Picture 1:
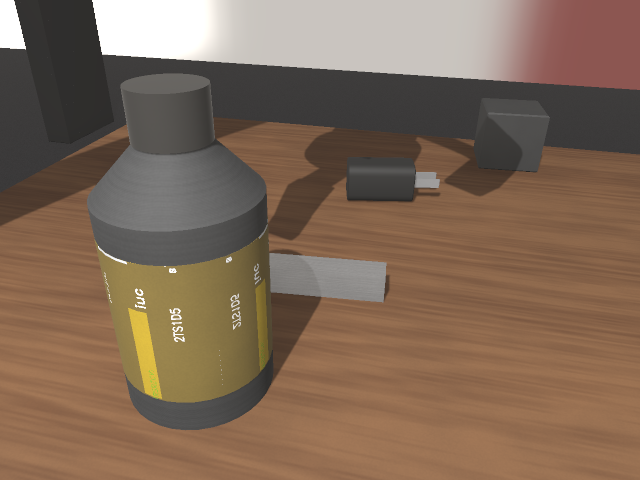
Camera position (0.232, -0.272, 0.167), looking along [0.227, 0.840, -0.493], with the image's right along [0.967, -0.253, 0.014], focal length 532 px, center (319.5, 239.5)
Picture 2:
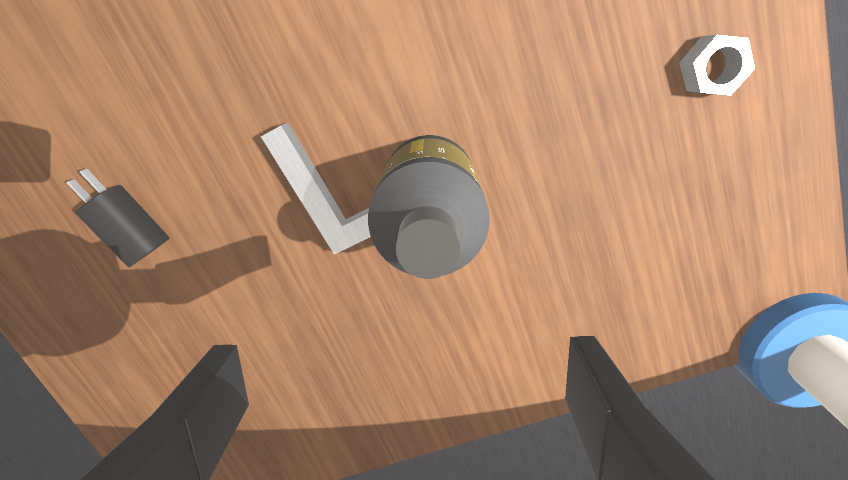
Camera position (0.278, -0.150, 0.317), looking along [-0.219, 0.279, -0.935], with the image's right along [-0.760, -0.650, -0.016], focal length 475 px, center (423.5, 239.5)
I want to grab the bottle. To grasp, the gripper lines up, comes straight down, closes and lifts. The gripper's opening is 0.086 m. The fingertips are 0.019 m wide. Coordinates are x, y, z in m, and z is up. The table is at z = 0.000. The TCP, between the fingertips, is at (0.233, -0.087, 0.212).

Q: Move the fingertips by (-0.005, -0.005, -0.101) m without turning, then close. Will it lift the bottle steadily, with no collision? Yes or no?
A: Yes

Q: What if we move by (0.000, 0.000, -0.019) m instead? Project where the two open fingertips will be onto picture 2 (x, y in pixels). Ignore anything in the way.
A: (267, 335) and (550, 328)

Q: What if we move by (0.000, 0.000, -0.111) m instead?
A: (328, 233) and (506, 228)

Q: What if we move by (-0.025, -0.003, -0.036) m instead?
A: (346, 344) and (594, 338)

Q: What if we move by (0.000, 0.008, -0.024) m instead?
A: (257, 344) and (529, 337)

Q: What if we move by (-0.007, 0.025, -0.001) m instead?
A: (217, 439) and (518, 434)

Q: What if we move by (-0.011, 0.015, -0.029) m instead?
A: (278, 369) and (535, 363)

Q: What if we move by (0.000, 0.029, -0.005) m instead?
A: (196, 426) and (489, 420)
